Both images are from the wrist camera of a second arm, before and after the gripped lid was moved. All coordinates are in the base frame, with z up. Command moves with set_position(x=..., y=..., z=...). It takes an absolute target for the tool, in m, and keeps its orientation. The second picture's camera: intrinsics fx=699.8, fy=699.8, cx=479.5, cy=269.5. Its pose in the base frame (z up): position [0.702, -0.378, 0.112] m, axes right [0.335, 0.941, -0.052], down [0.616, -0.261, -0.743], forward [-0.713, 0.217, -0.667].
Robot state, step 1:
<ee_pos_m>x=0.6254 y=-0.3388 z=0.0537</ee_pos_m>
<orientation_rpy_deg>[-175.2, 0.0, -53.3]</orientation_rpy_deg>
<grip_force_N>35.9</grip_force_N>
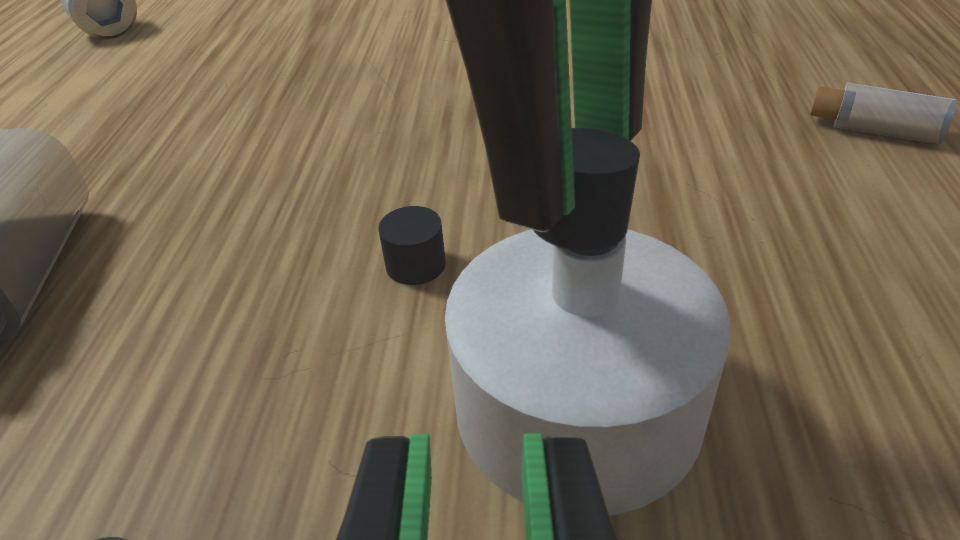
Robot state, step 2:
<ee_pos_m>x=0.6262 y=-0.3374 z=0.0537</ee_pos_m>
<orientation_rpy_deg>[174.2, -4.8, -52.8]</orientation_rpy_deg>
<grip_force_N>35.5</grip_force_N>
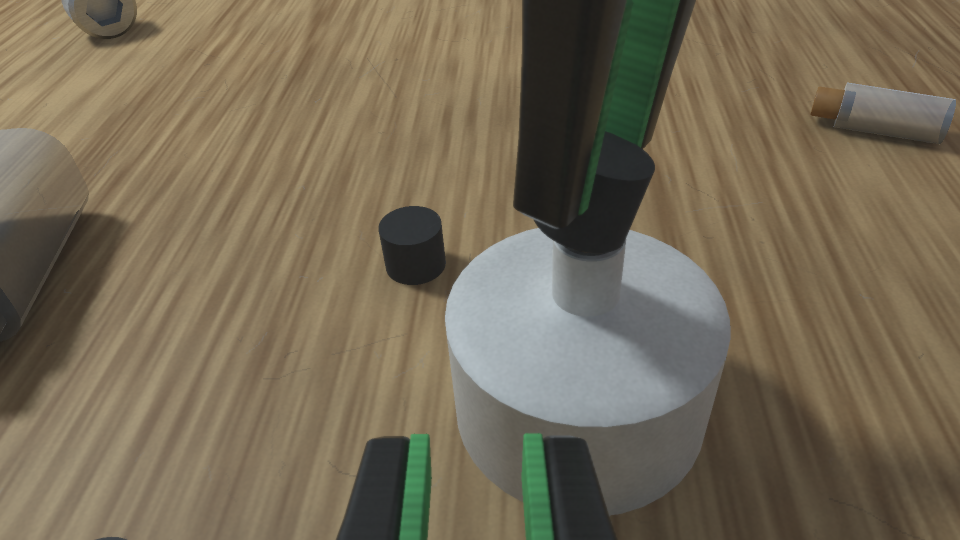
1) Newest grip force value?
35.5 N
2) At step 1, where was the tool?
x=0.6254 y=-0.3388 z=0.0537
